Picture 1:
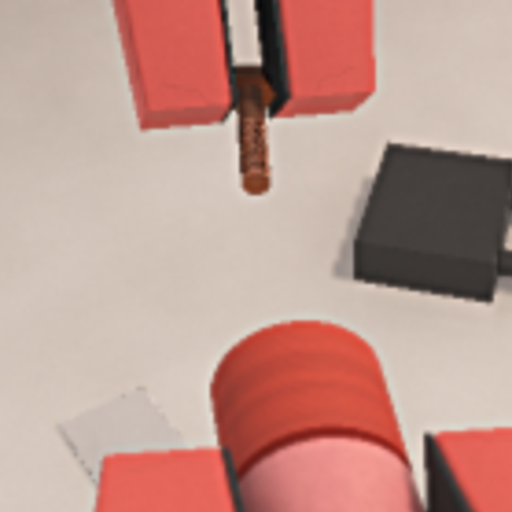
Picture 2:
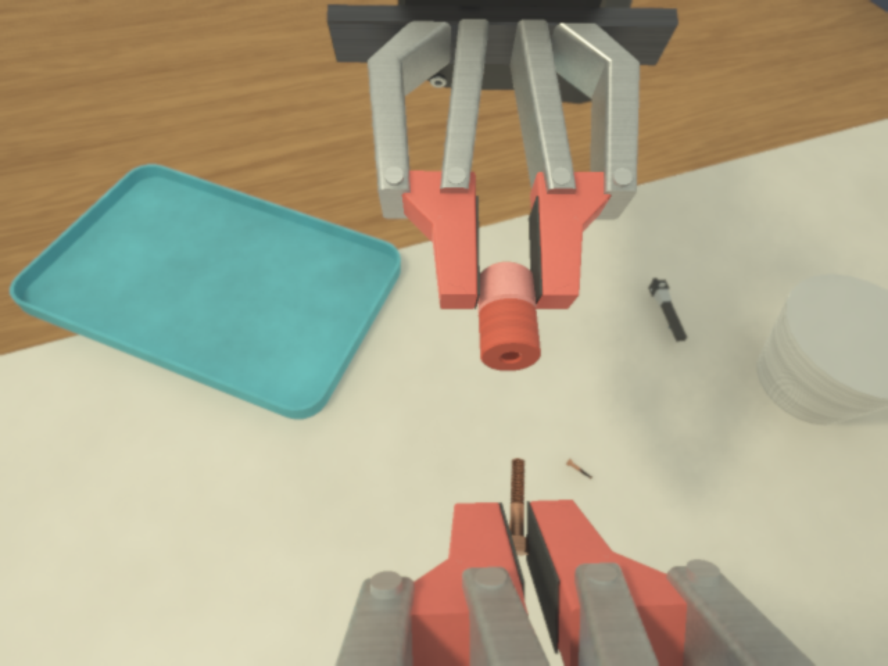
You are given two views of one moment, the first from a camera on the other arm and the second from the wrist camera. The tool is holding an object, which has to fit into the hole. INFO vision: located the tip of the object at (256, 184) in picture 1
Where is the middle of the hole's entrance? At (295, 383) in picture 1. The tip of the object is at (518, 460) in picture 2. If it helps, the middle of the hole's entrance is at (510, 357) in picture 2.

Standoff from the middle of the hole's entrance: 25.5 mm
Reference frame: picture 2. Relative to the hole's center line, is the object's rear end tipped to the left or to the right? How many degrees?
Left, 5°
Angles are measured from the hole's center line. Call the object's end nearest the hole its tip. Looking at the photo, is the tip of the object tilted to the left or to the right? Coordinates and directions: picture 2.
To the right.
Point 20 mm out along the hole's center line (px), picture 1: (261, 233)
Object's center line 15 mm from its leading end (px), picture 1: (249, 99)
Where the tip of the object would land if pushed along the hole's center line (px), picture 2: (510, 354)
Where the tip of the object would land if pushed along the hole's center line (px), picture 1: (299, 367)
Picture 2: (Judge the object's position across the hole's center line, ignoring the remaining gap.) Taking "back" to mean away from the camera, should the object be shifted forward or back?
back
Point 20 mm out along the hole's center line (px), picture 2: (516, 438)
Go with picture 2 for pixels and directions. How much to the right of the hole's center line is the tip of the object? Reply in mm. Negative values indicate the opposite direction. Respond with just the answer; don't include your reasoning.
0.0
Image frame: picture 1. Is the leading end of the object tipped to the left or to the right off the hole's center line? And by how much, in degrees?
Left, 5°
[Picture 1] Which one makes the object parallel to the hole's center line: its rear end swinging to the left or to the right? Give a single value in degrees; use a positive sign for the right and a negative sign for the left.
-5
